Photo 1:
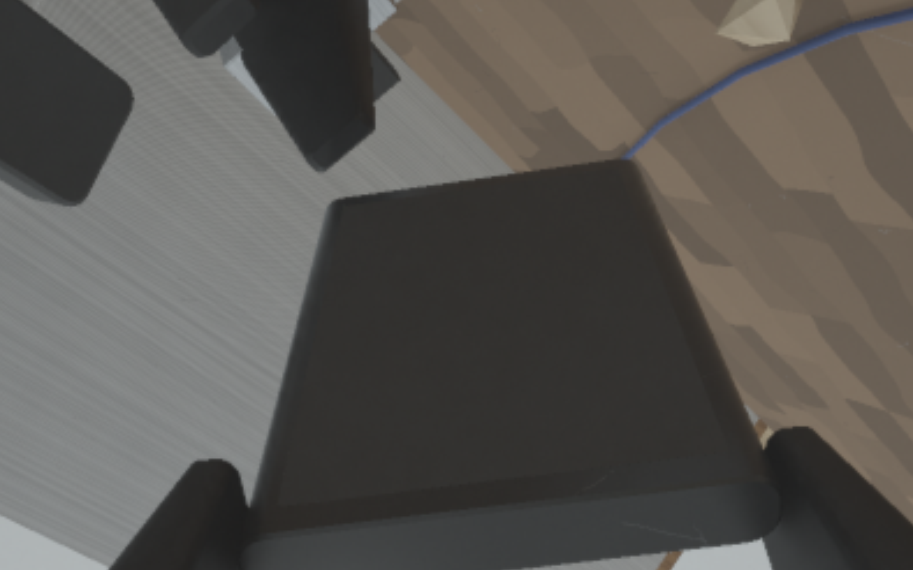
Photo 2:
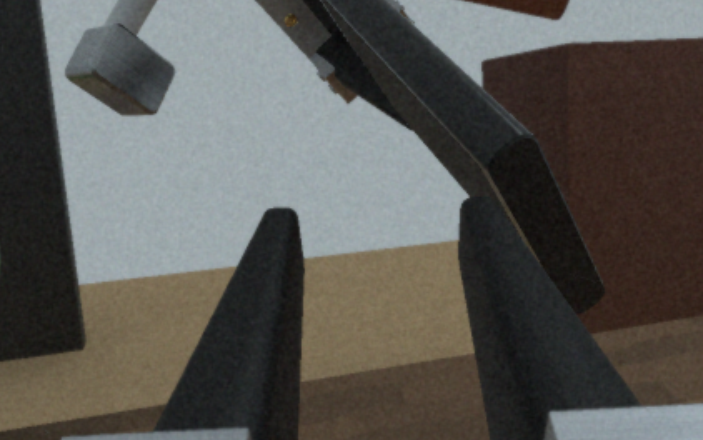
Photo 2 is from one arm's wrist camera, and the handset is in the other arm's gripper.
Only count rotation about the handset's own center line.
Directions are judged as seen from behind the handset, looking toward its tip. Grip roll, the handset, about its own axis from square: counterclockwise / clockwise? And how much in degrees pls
5 deg counterclockwise
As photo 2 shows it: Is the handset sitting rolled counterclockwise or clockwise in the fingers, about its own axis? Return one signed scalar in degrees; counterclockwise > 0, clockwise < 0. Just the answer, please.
-5
